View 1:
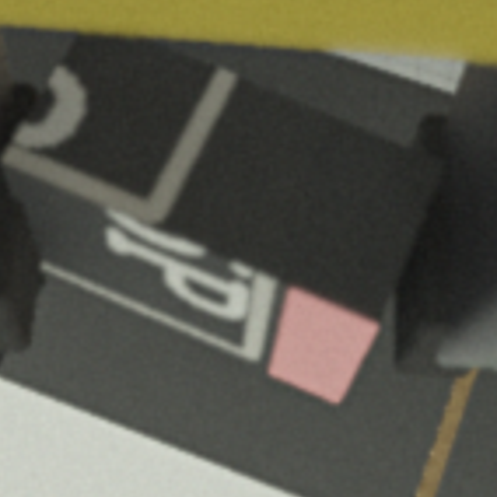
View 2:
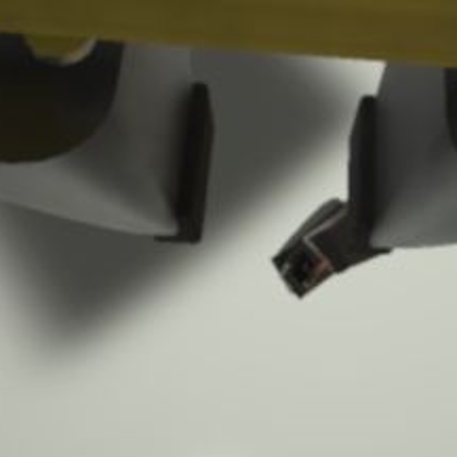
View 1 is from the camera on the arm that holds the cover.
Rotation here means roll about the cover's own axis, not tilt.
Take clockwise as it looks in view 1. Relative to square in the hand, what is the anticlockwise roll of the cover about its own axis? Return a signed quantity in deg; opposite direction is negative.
-21

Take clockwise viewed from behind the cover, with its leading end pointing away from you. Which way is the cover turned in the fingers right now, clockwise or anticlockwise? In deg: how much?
clockwise, 21°
